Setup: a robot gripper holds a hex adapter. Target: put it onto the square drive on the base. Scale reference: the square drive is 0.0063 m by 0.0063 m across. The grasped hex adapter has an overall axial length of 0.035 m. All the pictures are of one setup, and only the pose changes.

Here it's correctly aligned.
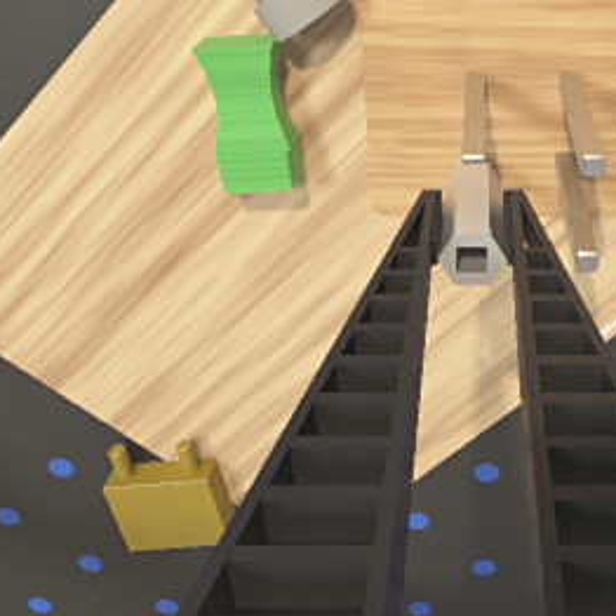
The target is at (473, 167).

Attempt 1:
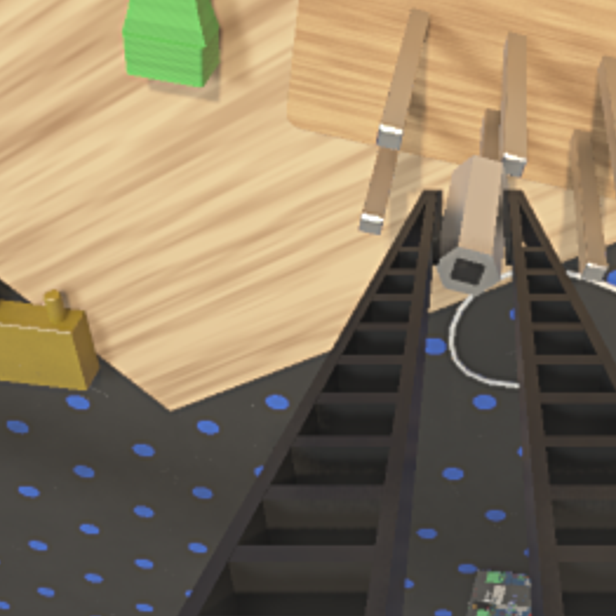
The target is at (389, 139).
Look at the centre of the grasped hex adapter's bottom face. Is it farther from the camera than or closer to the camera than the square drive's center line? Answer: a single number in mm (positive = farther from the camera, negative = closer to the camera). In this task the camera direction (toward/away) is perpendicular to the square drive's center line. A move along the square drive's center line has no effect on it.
5

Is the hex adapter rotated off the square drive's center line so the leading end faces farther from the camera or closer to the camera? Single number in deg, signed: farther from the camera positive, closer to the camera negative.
1

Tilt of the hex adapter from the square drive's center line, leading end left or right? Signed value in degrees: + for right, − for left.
3

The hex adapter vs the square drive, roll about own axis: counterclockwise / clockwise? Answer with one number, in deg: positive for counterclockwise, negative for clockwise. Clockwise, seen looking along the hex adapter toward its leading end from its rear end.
-2

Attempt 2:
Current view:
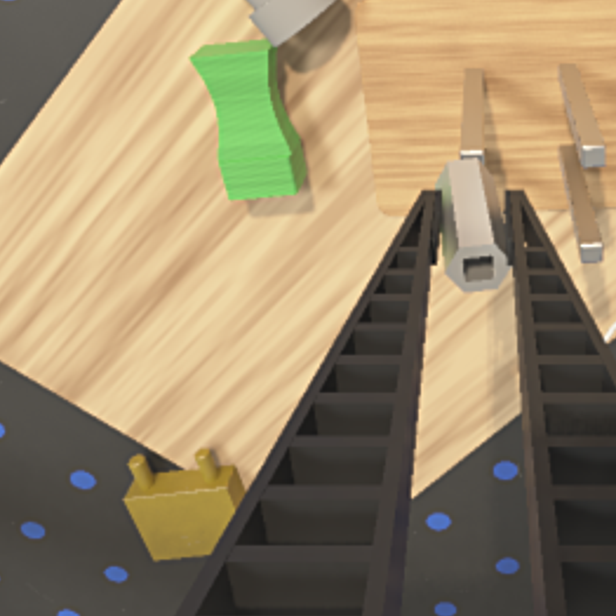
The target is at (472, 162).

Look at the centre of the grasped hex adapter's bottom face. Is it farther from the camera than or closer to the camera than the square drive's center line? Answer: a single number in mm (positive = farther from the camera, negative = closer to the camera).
0

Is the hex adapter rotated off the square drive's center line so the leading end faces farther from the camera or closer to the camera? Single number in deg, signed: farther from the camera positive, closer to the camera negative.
-7

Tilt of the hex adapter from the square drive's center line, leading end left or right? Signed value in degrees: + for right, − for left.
-6

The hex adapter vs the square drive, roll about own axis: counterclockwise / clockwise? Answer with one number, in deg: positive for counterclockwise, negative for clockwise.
1

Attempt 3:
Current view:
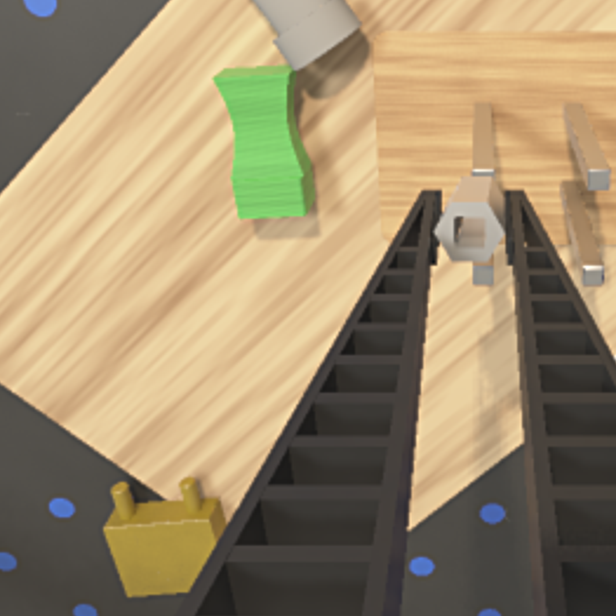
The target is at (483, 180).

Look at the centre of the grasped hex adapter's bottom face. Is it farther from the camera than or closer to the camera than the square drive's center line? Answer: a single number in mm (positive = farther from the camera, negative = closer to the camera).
-2

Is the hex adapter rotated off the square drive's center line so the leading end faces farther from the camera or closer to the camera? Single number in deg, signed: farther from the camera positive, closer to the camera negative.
12

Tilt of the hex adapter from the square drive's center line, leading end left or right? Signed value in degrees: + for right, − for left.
2

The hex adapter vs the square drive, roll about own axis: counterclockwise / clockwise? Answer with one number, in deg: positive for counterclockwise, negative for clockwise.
0

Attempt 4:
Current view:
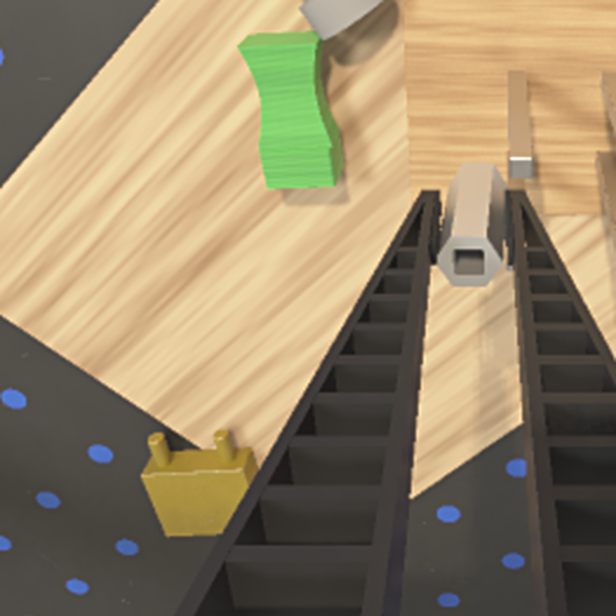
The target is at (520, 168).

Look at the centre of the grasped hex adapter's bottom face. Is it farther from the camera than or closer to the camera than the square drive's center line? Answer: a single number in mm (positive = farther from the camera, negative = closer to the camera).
-1

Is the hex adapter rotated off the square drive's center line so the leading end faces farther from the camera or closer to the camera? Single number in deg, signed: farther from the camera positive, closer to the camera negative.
-1

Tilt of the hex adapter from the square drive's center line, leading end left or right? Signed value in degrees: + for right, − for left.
2

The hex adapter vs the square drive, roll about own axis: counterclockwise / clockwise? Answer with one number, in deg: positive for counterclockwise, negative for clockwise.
0

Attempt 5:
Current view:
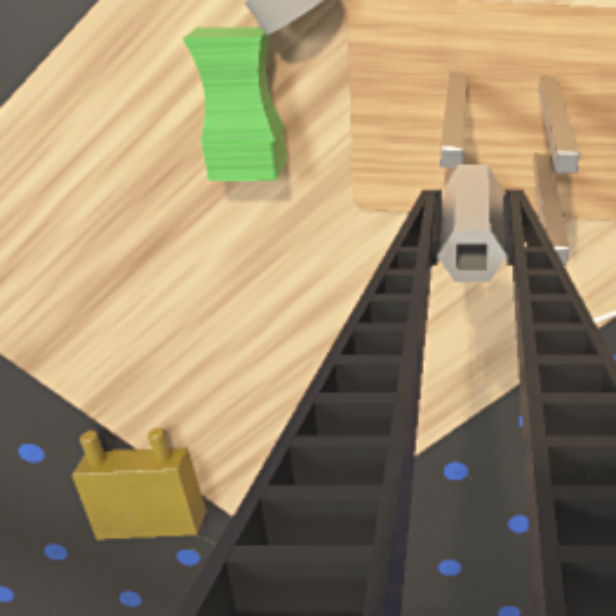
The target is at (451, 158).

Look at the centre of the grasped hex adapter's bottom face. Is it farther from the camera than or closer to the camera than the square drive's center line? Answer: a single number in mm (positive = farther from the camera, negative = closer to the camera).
-1

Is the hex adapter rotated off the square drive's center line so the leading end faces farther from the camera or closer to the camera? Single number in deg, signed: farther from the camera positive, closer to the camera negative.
1

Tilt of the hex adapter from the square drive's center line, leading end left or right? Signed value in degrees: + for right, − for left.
0

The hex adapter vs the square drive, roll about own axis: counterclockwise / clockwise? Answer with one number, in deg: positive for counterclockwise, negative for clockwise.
2

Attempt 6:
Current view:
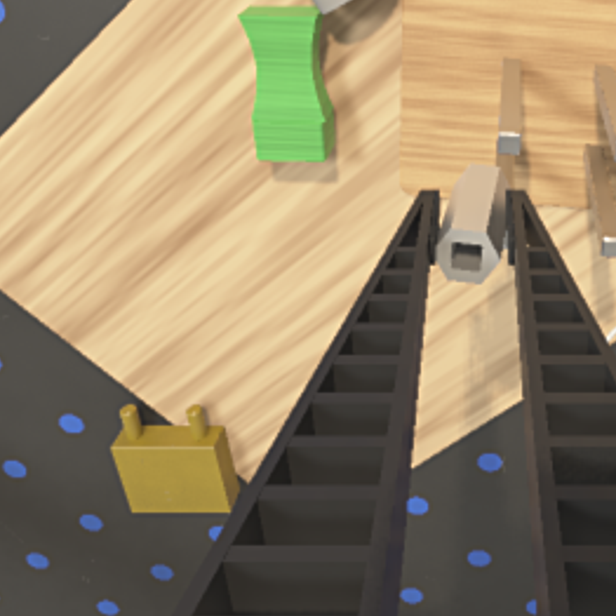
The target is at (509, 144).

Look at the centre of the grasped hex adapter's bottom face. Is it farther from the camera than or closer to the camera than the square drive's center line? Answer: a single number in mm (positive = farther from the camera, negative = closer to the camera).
5

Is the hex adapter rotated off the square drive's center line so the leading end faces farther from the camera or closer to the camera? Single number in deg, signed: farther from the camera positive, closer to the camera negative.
1

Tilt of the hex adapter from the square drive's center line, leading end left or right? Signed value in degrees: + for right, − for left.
4

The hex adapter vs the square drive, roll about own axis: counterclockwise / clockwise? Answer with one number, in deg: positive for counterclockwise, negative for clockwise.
-1

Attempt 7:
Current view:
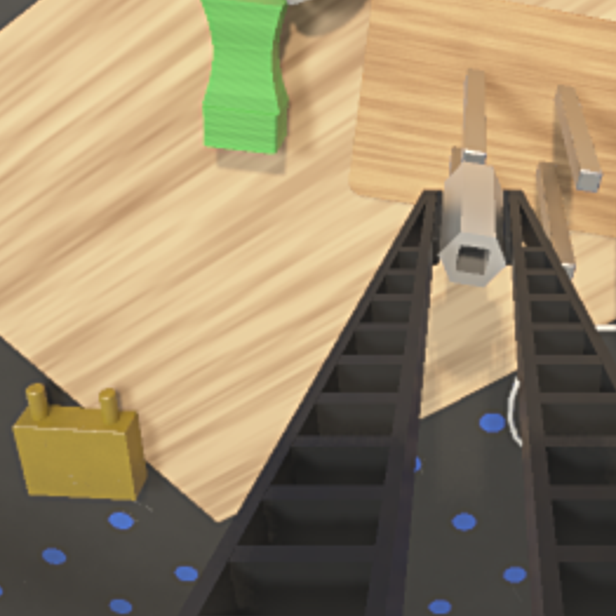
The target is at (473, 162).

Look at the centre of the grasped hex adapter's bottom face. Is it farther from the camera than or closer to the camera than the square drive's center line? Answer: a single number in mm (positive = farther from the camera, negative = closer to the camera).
0

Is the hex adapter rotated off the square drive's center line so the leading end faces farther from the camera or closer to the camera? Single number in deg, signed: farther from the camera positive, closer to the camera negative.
0

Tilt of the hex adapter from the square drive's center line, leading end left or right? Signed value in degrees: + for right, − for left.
0

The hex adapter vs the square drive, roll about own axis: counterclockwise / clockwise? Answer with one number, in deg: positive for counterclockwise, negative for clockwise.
0
